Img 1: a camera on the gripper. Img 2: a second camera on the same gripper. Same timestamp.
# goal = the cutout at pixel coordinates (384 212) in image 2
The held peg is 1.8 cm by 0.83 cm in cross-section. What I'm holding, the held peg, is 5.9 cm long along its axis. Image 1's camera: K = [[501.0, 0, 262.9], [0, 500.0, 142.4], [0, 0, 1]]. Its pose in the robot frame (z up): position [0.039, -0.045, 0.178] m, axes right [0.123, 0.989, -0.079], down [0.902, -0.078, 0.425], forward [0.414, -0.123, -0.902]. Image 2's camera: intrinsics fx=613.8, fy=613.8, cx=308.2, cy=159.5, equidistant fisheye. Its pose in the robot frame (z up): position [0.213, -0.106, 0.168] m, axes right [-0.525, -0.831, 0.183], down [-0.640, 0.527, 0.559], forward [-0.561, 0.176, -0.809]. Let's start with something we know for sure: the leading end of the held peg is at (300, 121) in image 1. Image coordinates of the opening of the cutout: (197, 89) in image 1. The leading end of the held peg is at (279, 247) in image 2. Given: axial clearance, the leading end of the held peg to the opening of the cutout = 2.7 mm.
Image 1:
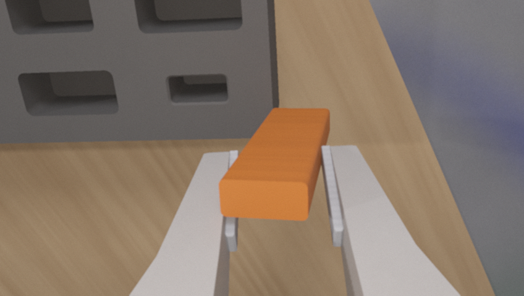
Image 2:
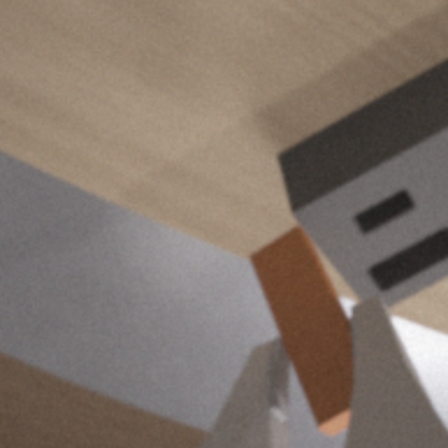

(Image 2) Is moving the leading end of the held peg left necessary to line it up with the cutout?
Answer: No

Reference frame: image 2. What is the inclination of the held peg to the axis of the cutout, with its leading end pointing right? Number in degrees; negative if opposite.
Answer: -8

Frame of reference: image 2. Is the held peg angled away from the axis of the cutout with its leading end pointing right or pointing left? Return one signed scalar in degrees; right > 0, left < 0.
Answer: -8

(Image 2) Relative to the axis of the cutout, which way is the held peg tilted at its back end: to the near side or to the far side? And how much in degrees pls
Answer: 6° to the far side

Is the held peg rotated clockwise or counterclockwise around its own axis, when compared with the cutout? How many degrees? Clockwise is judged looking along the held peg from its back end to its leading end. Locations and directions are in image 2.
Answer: 0°
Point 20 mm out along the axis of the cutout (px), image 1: (183, 113)
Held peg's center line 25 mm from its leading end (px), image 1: (288, 146)
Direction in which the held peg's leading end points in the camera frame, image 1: [0.20, -0.31, 0.93]
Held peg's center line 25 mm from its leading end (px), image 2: (307, 310)
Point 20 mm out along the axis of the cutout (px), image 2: (404, 257)
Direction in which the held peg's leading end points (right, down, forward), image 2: [-0.34, -0.58, 0.74]
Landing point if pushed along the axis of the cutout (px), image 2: (277, 241)
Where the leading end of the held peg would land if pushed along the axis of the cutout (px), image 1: (300, 117)
